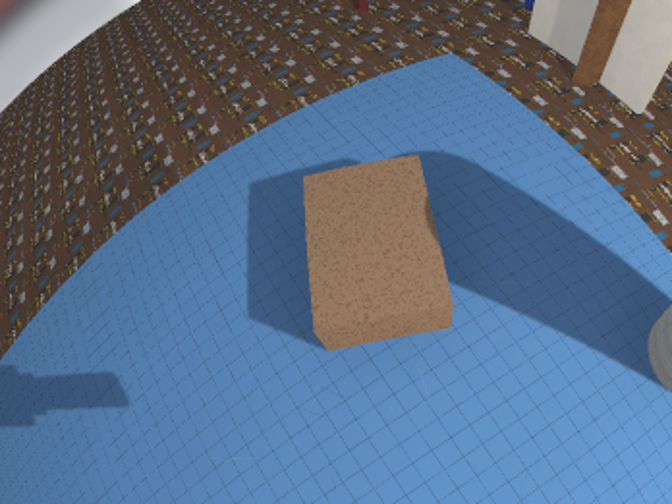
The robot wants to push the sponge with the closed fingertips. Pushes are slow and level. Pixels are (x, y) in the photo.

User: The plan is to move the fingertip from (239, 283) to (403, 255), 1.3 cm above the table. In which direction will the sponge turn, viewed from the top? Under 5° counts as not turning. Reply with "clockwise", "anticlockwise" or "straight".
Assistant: anticlockwise

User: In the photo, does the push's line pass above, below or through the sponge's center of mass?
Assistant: Below it

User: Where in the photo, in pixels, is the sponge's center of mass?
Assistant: (373, 245)

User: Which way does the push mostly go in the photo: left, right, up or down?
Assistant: right
